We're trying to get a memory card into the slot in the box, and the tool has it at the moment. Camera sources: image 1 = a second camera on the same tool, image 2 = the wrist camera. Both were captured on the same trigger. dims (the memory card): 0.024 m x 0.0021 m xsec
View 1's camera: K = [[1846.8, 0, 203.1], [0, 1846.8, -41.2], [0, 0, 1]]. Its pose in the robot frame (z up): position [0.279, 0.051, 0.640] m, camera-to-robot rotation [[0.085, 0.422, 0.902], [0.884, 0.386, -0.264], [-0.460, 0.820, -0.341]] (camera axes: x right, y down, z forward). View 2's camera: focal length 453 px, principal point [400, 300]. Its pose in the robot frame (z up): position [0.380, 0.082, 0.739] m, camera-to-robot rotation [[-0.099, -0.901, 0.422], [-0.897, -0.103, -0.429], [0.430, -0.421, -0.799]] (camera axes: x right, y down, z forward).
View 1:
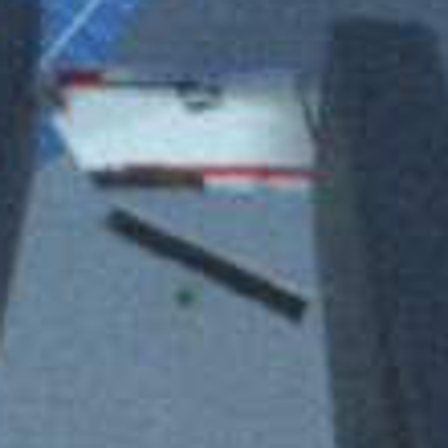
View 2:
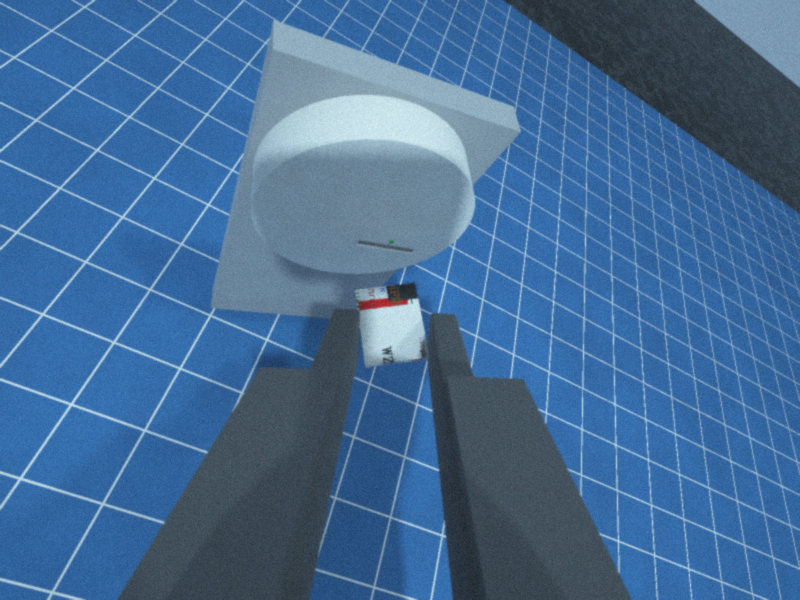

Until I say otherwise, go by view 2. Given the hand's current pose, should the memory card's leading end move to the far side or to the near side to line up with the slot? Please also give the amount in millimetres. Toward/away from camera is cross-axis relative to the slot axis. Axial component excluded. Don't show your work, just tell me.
Near side, 4.1 mm
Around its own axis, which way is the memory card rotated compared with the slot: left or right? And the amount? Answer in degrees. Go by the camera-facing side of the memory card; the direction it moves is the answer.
Left, 23.8°
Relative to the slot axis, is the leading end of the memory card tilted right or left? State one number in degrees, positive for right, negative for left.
-3.3
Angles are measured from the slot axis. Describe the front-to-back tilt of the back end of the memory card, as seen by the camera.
Leaning toward the camera
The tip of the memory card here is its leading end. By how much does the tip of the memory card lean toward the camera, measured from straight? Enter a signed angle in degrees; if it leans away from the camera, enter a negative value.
-1.7°
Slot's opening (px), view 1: [204, 261]
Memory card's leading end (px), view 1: [212, 181]
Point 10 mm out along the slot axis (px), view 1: [196, 235]
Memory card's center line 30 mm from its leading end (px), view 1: [165, 86]
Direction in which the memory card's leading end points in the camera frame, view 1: [0.14, 0.39, 0.91]
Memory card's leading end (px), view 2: [385, 287]
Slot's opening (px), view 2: [386, 247]
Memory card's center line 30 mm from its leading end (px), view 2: [396, 357]
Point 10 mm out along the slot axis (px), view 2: [388, 268]
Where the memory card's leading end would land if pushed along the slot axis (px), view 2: [382, 253]
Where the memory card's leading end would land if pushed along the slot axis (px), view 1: [223, 226]
